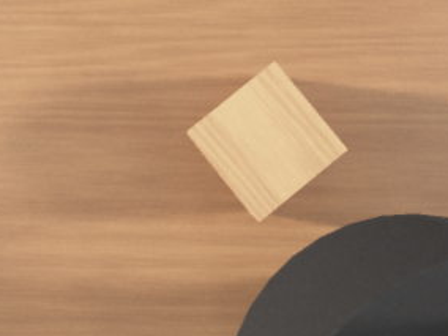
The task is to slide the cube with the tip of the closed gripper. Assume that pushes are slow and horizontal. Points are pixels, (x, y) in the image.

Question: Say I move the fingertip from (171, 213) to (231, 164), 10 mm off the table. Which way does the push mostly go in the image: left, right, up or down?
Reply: right

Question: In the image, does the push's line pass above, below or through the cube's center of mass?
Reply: Through it

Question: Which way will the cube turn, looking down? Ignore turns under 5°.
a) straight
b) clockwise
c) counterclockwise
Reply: a
